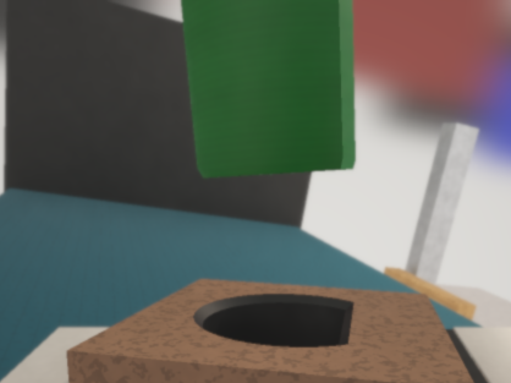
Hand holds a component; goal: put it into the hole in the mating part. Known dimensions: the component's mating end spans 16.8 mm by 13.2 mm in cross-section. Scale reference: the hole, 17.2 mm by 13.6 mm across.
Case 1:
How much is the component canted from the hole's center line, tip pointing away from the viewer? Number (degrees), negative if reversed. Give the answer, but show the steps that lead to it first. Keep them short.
If it were straight, the component would be seen about 91° from end-on
It's seen about 90° from end-on
Its tail end leans 91 - 90 = 1° toward the viewer, so its tip points away from the viewer
So: 1

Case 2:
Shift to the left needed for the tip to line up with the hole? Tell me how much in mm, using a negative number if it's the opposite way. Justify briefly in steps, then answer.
Tip at x=295, y=172, hole at x=291, y=315
Gap along the axis ≈ 13.4 mm
Pushed straight in, it lands at x=290, y=320
Its miss has a component of 1.3 px to the left
Scale that way ≈ 10.43 px/mm
Offset = 1.3 / 10.43 = 0.1 mm
So: -0.1

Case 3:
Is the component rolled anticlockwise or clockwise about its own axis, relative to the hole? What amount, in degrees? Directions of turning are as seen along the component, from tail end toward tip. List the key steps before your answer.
Across its tip, its midline runs from x=227, y=176 to x=368, y=168
Matched to the hole, that would run from x=226, y=176 to x=368, y=168
So it's rolled about 2° clockwise
So: clockwise, 2°

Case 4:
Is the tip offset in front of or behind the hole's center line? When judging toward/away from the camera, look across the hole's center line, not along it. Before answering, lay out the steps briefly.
Tip at x=295, y=172, hole at x=291, y=315
Gap along the axis ≈ 13.4 mm
Pushed straight in, it lands at x=290, y=320
Its miss has a component of 5.1 px toward the viewer
Scale that way ≈ 2.83 px/mm
Offset = 5.1 / 2.83 = 1.8 mm
So: in front

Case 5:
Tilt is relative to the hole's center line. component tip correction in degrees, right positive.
-5

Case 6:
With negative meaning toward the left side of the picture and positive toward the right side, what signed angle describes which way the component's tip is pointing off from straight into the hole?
+5°

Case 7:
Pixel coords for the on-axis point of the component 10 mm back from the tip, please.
x=289, y=46

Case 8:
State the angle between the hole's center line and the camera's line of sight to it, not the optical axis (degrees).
75°

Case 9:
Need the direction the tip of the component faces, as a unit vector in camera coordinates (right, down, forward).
[0.06, 0.97, 0.25]
